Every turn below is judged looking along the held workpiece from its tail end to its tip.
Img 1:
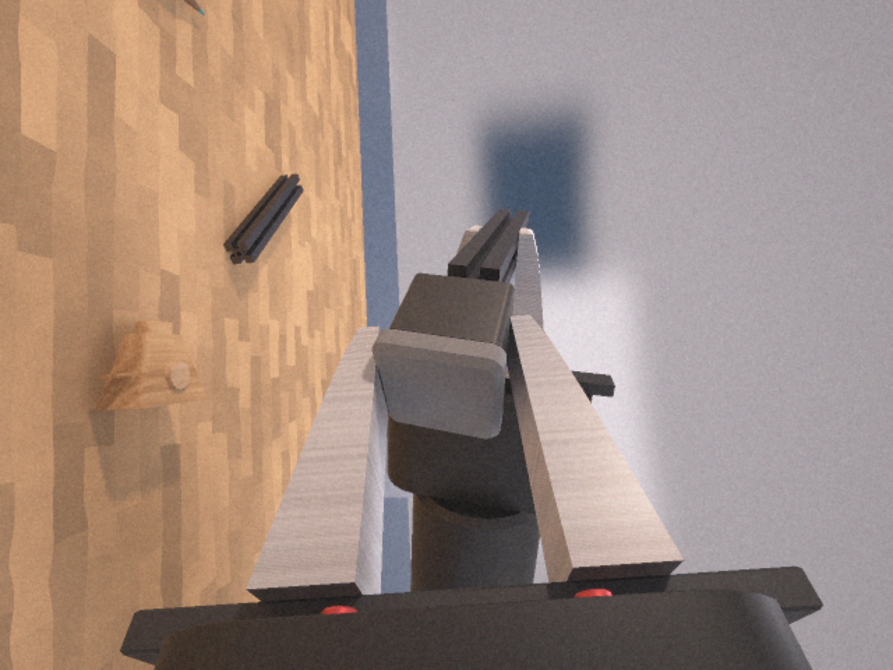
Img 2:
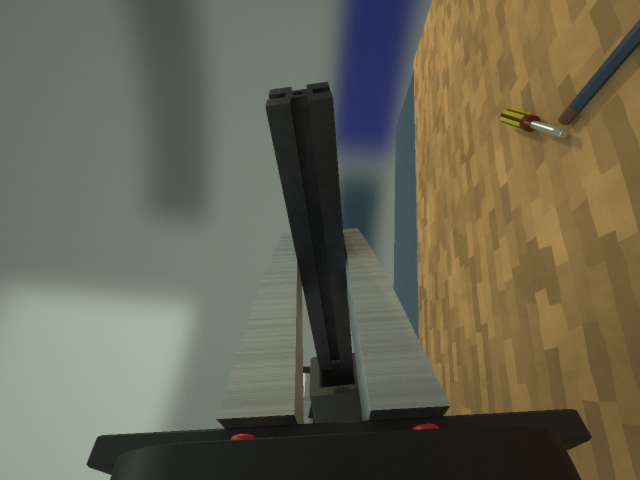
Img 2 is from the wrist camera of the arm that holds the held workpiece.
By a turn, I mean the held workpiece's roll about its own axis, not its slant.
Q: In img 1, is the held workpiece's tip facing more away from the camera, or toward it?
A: toward
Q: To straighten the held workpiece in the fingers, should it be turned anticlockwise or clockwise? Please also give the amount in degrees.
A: clockwise, 1°
